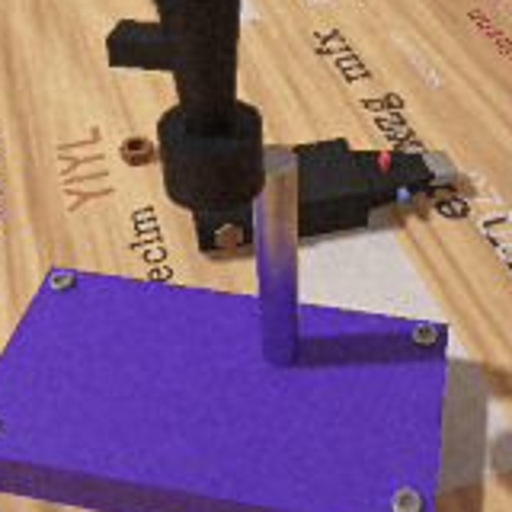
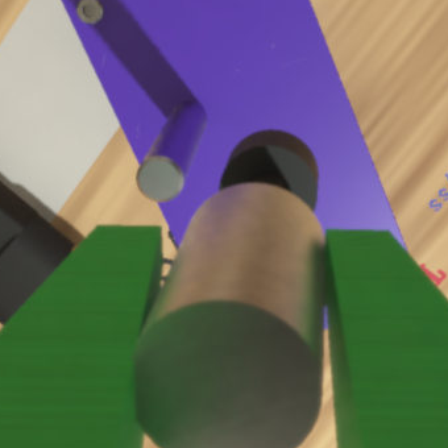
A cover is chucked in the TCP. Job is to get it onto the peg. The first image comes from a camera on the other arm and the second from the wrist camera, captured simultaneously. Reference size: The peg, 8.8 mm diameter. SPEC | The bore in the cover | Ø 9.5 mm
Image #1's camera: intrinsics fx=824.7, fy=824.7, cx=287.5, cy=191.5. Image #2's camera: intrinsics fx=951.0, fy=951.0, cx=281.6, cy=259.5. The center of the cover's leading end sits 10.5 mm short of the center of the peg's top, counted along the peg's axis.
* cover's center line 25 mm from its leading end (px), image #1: (202, 41)

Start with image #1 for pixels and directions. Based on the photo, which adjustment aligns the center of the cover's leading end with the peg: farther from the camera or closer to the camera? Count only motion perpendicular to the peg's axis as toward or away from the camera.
farther
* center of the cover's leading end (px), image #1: (215, 182)
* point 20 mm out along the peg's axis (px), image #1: (269, 64)

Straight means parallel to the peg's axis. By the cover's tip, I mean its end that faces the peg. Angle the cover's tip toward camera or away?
away

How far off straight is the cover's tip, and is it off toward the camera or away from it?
3°, toward the camera

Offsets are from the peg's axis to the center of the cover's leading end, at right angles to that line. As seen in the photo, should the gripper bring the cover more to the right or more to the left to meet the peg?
It should bring it more to the right.

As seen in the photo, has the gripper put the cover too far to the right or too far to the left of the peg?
It has put it too far to the left.
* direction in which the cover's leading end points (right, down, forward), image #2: [0.05, -0.36, 0.93]
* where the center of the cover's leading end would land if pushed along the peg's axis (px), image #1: (219, 230)
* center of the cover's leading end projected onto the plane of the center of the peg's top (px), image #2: (273, 160)
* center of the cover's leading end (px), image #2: (272, 174)
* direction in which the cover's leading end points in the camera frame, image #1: [0.02, 0.79, 0.62]
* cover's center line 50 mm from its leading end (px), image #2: (247, 287)
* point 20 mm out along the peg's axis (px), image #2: (144, 211)
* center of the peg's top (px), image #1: (273, 156)
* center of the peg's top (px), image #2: (159, 180)
